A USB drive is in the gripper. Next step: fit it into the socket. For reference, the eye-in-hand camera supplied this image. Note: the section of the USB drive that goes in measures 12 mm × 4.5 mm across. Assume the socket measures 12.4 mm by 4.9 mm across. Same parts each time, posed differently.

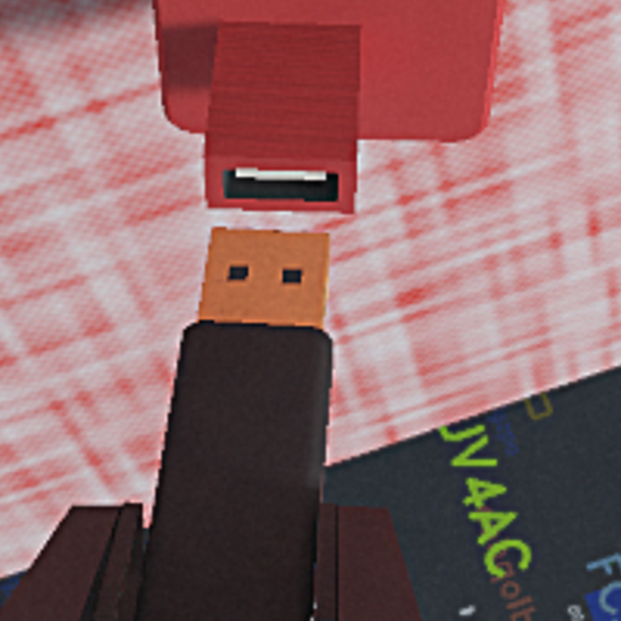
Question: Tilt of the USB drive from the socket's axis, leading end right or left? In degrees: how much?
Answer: right, 2°
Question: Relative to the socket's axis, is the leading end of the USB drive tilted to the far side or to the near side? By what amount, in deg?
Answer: near side, 1°
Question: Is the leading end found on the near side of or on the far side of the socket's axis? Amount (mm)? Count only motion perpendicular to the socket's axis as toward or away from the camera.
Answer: near side, 2.3 mm
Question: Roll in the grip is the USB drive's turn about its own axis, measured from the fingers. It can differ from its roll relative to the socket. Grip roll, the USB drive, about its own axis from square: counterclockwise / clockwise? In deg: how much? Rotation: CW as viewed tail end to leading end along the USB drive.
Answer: 0°
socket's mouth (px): (280, 185)
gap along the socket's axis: 9.5 mm

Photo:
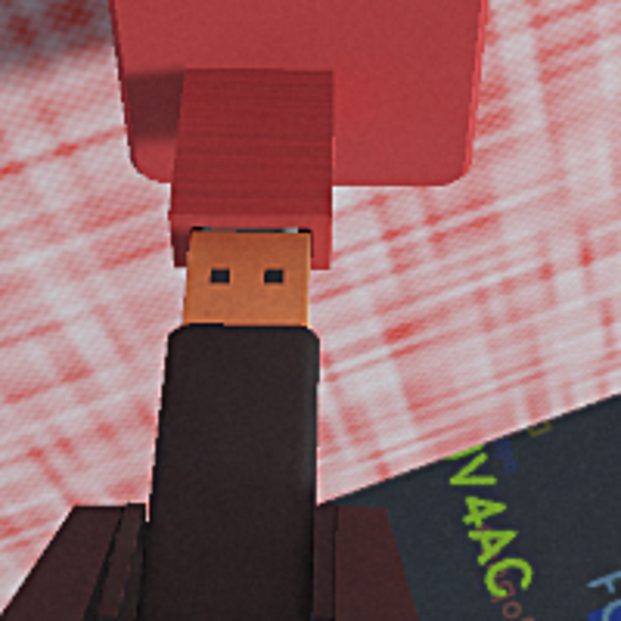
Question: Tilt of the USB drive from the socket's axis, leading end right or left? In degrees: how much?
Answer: 0°
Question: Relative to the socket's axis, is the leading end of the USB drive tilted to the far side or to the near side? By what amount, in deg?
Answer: 0°
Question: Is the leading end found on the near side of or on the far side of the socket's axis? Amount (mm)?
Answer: 0.0 mm
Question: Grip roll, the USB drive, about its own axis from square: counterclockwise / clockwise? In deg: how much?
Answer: 0°
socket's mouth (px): (251, 243)
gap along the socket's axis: 0.2 mm

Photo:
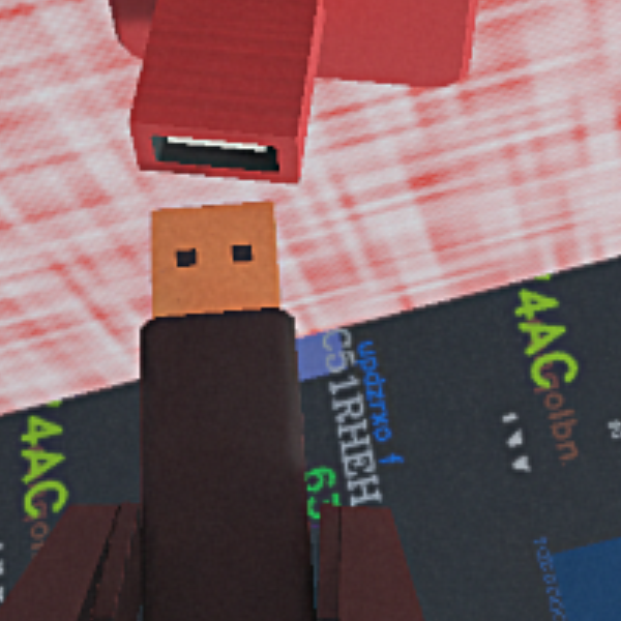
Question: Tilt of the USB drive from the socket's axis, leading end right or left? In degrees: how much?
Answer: left, 11°
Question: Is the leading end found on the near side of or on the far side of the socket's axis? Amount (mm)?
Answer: far side, 4.2 mm
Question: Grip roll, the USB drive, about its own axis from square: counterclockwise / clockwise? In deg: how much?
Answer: 0°
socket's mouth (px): (215, 154)
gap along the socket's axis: 4.3 mm

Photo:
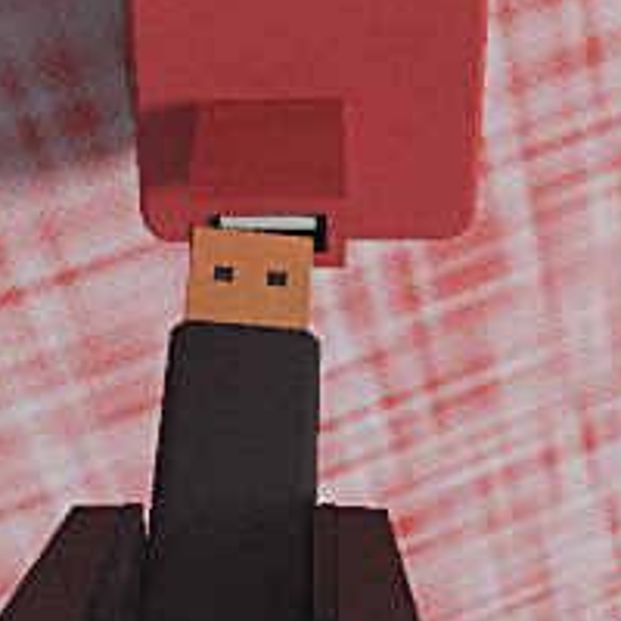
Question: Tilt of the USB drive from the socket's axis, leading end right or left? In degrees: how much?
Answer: right, 1°
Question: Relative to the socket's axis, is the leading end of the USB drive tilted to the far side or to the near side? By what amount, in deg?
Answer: near side, 17°
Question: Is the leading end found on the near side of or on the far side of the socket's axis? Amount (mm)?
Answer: near side, 0.3 mm
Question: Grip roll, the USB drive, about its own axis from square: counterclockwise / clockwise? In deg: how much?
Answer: clockwise, 8°
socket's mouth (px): (267, 234)
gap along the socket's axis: 2.1 mm

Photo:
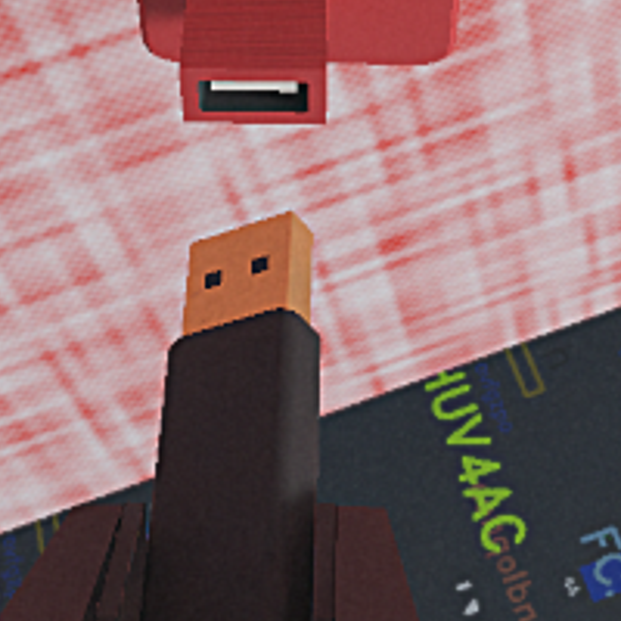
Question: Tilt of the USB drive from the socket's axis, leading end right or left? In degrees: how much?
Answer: 0°
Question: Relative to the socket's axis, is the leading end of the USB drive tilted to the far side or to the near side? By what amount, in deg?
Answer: near side, 2°
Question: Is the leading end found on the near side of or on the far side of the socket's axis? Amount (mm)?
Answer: near side, 1.6 mm
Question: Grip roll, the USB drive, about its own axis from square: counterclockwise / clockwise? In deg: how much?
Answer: counterclockwise, 29°
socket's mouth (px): (253, 97)
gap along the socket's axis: 20.9 mm

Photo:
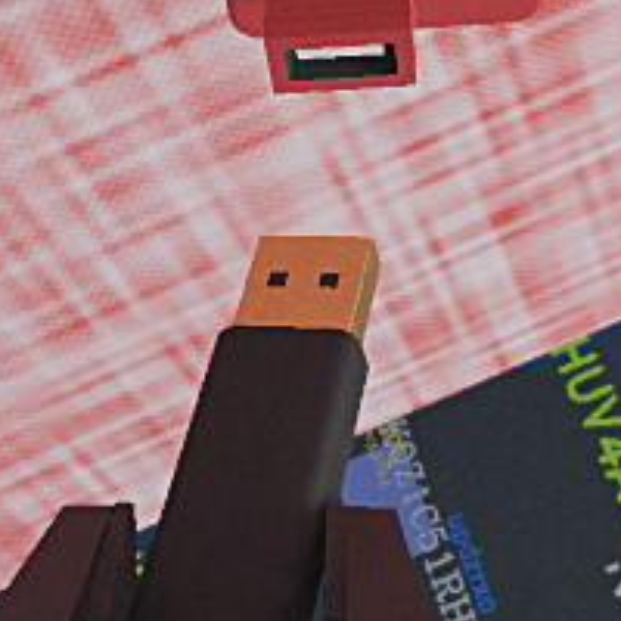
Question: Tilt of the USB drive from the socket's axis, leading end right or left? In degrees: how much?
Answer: right, 11°
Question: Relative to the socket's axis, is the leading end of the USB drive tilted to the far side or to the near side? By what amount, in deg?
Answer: 0°
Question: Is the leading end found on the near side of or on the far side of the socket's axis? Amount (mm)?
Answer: far side, 3.2 mm
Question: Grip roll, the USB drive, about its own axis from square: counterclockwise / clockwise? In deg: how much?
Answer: counterclockwise, 14°
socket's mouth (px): (341, 62)
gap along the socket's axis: 23.5 mm

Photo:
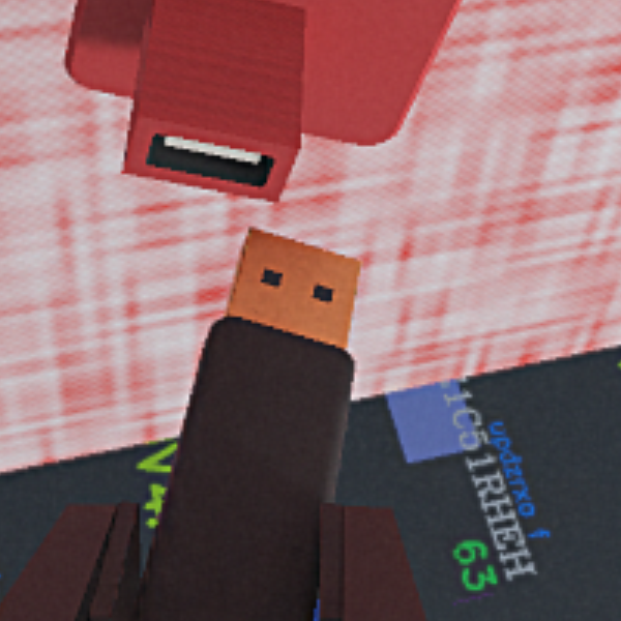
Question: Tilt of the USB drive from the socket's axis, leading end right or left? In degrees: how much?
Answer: right, 8°
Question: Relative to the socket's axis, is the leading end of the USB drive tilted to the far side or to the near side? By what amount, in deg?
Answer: far side, 2°
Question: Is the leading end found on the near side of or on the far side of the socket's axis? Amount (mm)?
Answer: far side, 8.3 mm
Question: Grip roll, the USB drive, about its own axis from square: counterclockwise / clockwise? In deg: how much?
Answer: clockwise, 16°
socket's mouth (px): (210, 161)
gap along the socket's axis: 4.7 mm

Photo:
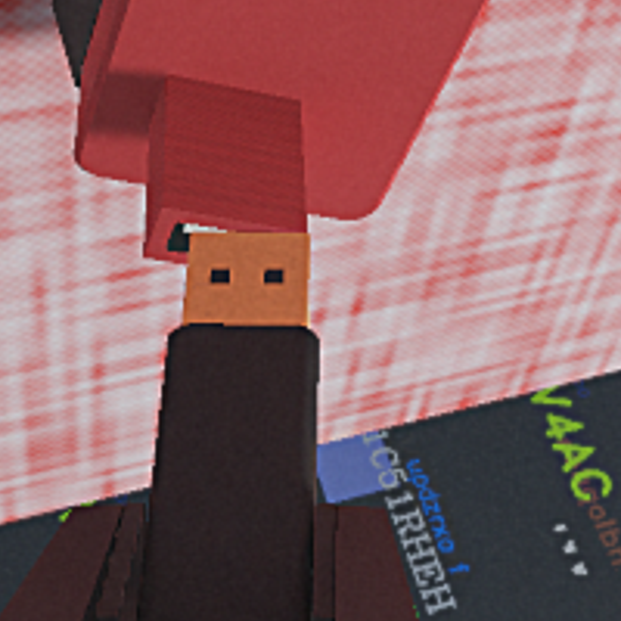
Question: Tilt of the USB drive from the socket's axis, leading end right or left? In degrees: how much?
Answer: right, 4°
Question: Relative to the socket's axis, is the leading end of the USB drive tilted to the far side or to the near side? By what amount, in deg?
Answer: near side, 2°
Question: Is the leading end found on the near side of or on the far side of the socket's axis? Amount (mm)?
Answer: near side, 9.8 mm
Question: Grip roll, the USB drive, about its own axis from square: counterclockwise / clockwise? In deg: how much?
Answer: 0°
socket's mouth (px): (224, 245)
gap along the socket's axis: 8.0 mm
